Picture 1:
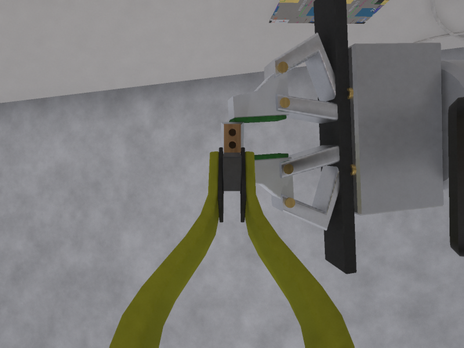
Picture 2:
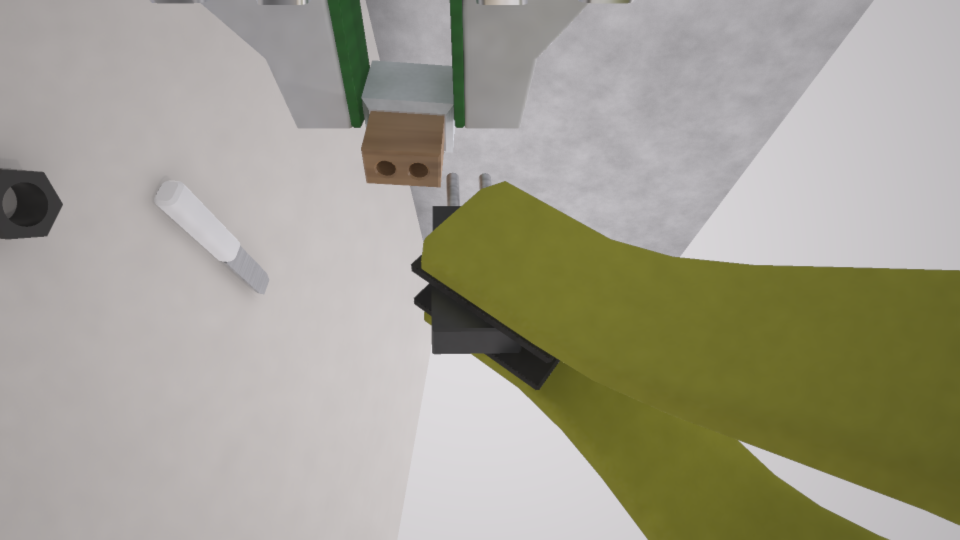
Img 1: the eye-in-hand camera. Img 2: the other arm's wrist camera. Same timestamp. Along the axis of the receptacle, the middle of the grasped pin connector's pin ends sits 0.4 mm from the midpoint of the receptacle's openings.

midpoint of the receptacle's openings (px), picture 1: [232, 138]
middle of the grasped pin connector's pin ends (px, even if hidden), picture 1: [231, 164]
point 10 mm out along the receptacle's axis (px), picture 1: [232, 137]
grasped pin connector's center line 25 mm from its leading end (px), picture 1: [232, 172]
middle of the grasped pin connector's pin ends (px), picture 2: [468, 177]
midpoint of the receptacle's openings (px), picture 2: [402, 170]
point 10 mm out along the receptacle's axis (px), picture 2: [394, 217]
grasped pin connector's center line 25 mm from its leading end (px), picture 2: [476, 312]
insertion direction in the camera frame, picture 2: [0.01, -0.80, 0.61]
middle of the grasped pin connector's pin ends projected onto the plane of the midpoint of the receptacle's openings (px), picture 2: [468, 176]
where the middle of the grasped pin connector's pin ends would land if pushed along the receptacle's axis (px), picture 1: [231, 164]

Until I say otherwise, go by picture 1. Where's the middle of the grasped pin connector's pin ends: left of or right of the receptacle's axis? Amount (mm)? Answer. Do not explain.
left, 0.3 mm

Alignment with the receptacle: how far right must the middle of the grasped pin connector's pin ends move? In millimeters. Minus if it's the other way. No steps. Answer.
0.3

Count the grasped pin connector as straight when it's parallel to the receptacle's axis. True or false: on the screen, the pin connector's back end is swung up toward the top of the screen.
False

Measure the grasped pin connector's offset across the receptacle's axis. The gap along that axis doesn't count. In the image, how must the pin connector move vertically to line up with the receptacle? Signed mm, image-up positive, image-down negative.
+10.5 mm
